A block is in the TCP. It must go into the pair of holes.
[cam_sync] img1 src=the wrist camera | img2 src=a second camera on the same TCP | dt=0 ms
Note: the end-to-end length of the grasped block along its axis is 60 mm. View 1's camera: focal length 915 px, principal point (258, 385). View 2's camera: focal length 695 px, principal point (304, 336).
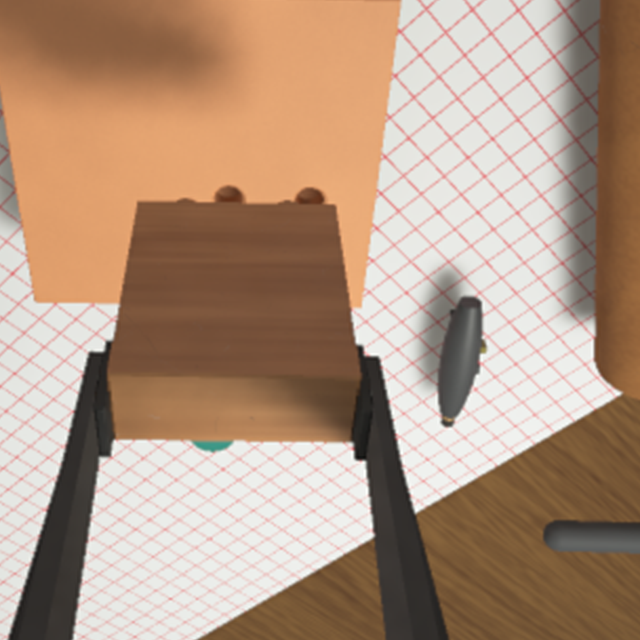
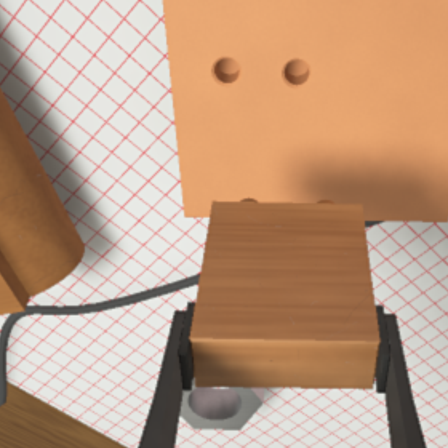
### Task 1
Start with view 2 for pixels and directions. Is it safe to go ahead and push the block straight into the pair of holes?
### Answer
No. Shift the block 9.0 mm left and 20.5 mm towards the camera. Then slide it straight in.
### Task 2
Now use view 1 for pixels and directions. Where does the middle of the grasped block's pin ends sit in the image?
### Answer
(236, 212)
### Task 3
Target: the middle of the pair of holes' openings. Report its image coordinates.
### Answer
(269, 201)
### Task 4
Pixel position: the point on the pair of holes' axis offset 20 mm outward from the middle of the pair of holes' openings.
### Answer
(270, 244)
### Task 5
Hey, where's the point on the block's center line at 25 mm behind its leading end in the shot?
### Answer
(235, 282)
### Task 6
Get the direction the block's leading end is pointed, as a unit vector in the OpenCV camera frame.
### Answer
[-0.01, -0.66, 0.75]
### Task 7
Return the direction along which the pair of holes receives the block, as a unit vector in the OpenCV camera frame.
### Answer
[-0.01, -0.66, 0.75]
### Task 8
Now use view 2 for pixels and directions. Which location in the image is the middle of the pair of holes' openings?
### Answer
(261, 72)
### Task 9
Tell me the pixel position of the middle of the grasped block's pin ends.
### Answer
(287, 208)
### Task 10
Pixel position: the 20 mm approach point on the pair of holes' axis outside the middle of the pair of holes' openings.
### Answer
(259, 101)
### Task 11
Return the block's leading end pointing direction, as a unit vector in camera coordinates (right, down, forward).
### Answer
[-0.01, -0.68, 0.73]
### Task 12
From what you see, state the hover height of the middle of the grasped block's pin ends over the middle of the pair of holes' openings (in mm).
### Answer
40.8
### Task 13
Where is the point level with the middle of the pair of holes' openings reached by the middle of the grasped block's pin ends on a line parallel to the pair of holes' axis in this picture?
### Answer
(288, 139)
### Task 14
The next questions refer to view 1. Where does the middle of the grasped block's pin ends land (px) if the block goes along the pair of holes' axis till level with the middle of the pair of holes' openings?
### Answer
(238, 123)
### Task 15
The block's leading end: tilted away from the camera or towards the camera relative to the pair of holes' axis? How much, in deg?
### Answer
0.6° away
